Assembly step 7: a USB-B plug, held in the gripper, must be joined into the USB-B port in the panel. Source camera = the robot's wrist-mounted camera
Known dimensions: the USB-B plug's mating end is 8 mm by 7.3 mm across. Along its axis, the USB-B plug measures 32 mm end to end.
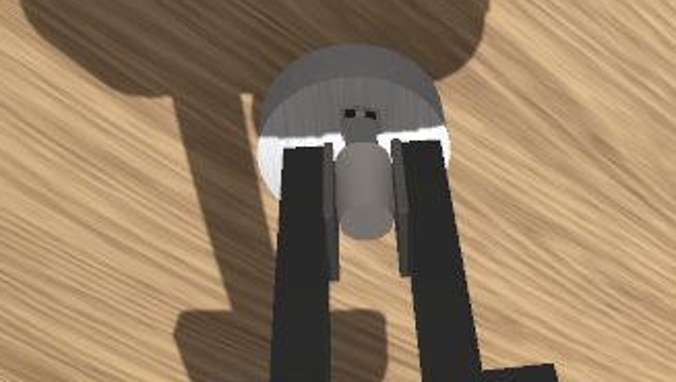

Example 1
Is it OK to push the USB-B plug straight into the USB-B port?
Yes. It's lined up and straight, so slide it straight in.

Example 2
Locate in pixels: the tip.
x=361, y=129

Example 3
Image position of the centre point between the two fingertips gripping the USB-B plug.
x=363, y=173

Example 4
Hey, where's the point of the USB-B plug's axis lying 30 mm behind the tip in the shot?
x=366, y=214

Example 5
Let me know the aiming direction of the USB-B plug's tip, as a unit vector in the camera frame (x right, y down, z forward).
[-0.05, -0.45, 0.89]

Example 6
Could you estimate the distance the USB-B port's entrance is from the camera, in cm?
20.3 cm

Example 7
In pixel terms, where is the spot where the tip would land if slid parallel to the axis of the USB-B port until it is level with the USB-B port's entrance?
x=360, y=122

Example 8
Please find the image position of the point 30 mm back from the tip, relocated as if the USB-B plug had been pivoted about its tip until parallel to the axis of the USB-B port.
x=365, y=214
